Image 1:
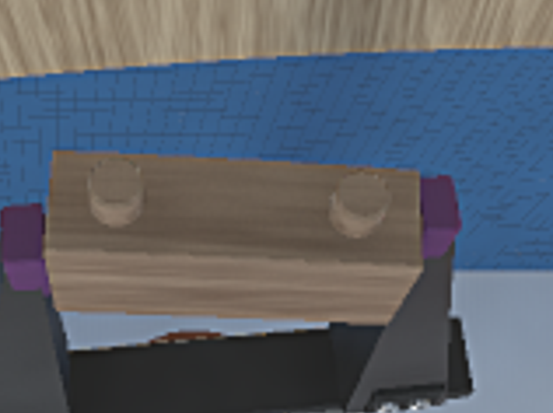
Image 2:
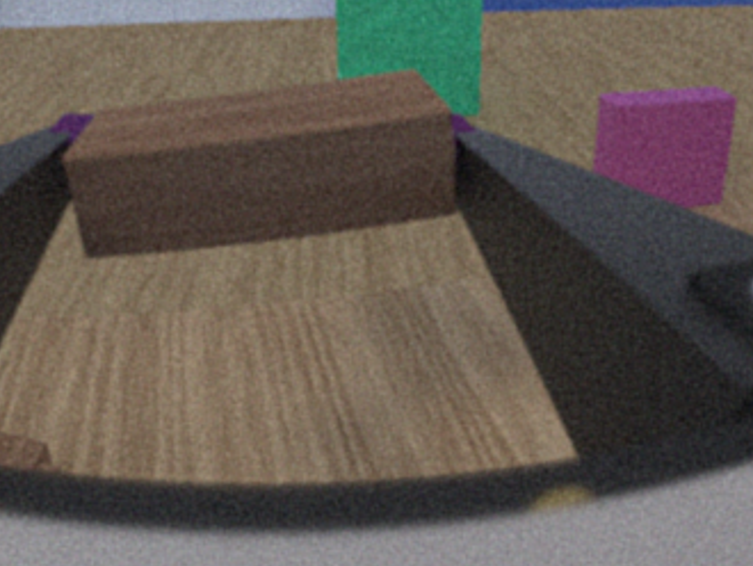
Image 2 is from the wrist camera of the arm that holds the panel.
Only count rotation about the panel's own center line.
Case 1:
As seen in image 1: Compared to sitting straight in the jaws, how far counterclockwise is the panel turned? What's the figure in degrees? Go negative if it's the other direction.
-8
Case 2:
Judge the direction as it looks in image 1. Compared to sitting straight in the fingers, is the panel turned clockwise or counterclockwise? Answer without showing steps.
Clockwise
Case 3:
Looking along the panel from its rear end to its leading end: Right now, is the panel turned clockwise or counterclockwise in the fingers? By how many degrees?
Counterclockwise, 8°
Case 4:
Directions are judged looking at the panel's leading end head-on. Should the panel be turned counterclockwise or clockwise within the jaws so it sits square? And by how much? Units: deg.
Counterclockwise, 8°
